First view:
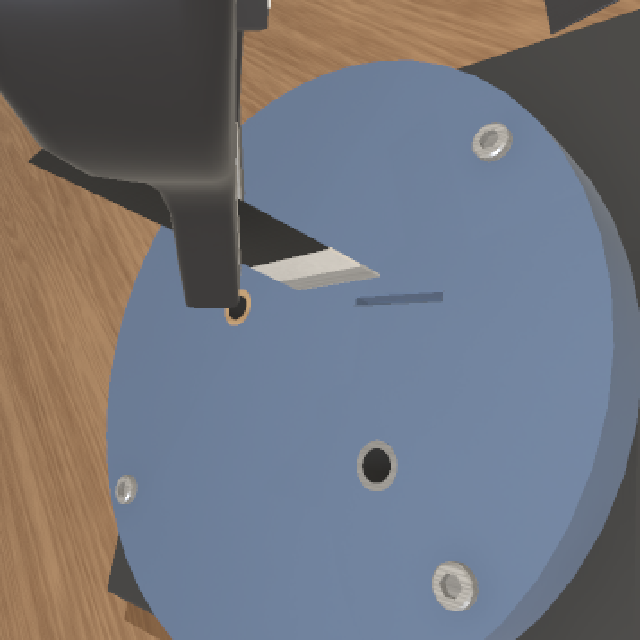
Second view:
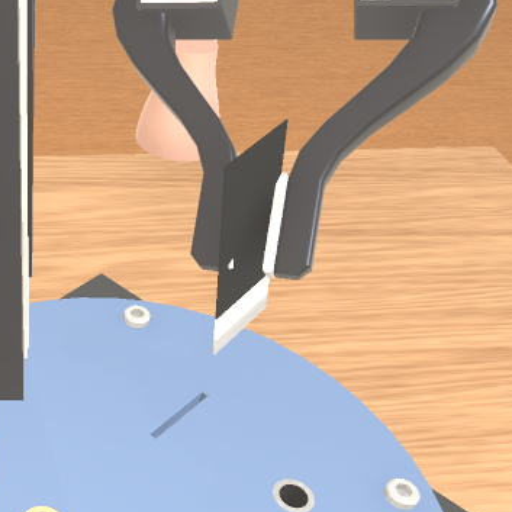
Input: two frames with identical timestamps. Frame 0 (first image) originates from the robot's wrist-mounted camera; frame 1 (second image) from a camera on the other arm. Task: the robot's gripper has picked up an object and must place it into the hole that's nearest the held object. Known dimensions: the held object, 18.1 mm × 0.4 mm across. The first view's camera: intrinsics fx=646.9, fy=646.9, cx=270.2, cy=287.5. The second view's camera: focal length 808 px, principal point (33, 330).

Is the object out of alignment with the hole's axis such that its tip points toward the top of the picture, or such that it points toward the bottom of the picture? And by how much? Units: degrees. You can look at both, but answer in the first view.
2 degrees down
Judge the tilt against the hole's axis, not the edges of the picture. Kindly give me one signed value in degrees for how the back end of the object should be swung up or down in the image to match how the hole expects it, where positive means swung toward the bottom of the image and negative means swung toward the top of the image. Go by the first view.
+2°
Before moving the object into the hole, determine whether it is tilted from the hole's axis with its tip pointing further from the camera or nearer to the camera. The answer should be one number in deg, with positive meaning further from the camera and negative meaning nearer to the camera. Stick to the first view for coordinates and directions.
-9
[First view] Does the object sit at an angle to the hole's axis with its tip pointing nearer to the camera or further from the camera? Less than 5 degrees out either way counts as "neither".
nearer
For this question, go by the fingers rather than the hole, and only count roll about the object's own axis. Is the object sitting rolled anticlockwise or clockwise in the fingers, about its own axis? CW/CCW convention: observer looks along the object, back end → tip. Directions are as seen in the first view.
clockwise
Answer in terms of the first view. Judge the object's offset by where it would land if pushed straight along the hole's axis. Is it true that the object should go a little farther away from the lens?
Yes
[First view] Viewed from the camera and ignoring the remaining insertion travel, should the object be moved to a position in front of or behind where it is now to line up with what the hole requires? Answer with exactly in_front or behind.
behind
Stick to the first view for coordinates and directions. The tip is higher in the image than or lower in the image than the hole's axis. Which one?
lower
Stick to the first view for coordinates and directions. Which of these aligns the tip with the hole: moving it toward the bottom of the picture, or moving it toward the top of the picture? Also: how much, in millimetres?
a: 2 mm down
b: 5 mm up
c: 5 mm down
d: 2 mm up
d
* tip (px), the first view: (336, 282)
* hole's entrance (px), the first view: (395, 298)
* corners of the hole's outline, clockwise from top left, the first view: (355, 296), (441, 291), (440, 300), (354, 304)
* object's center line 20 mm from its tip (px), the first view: (231, 230)
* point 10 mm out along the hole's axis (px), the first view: (364, 283)
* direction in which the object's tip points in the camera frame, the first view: [0.77, 0.35, 0.54]
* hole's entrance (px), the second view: (179, 413)
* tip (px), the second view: (239, 330)
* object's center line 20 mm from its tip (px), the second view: (246, 257)
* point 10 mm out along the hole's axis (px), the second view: (187, 384)
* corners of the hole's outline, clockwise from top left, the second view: (150, 433), (202, 391), (207, 395), (155, 437)
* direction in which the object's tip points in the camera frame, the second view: [0.11, 0.70, 0.70]
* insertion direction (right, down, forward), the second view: [-0.05, 0.73, 0.68]
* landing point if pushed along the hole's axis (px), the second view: (215, 410)
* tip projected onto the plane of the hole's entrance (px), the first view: (425, 323)
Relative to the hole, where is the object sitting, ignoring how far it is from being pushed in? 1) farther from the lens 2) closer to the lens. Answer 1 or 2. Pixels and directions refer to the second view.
1
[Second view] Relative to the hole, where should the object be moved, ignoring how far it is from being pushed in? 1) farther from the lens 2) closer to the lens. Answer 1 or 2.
2
